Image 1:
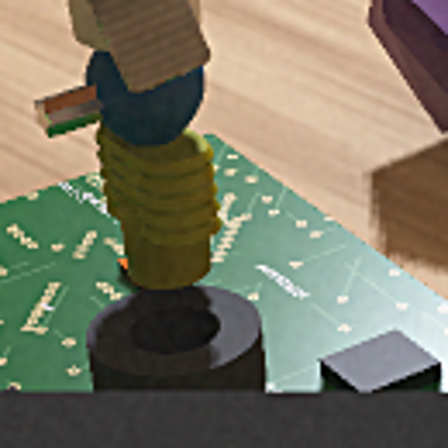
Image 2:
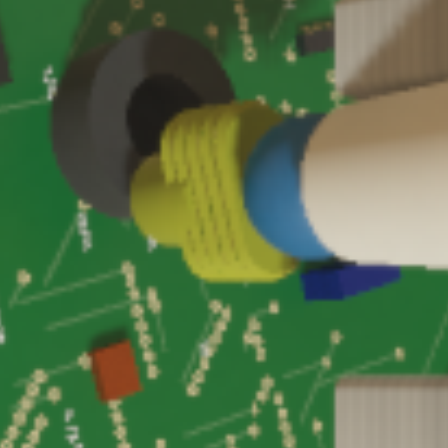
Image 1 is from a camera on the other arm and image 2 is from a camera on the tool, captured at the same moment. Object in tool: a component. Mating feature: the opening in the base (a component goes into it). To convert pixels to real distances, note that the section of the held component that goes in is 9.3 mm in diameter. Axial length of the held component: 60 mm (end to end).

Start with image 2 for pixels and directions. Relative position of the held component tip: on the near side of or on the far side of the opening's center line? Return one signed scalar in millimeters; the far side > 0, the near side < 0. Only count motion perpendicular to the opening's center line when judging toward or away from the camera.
-4

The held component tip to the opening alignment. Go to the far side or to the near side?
far side

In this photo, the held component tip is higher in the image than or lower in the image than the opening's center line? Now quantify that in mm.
lower, 8 mm

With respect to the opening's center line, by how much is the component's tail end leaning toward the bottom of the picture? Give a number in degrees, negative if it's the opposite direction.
3

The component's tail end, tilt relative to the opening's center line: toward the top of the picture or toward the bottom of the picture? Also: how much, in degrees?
down, 3°
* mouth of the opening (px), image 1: (173, 329)
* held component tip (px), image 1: (170, 270)
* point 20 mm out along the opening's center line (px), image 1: (153, 164)
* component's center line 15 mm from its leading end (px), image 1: (153, 145)
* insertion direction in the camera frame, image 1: [0.02, 0.84, 0.55]
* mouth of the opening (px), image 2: (167, 121)
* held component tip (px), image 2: (166, 198)
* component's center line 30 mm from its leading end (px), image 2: (375, 181)
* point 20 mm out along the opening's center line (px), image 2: (294, 89)
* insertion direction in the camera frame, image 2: [-0.53, 0.00, 0.85]
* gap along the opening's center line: 2 mm
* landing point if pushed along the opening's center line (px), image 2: (153, 200)
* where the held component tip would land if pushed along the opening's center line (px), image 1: (172, 289)

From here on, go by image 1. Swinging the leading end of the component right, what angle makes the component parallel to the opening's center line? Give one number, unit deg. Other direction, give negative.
-1
